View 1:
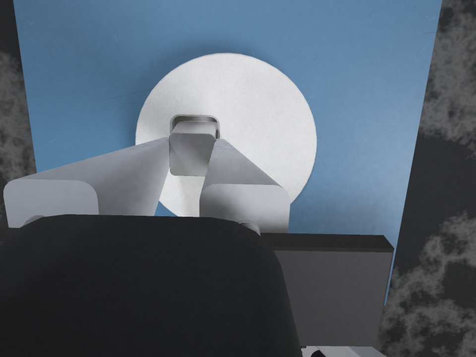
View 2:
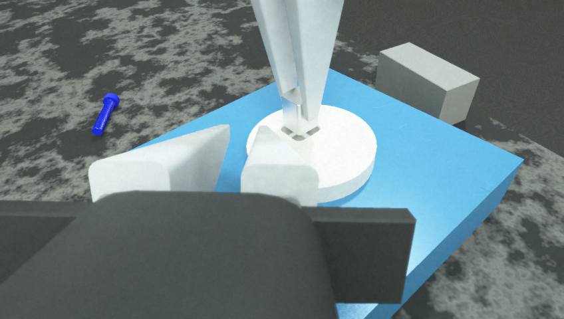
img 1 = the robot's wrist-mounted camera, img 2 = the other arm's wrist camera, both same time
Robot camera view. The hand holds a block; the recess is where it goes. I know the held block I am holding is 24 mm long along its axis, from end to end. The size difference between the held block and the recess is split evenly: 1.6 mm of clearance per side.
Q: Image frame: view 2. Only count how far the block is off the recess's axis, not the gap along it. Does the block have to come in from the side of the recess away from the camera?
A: No
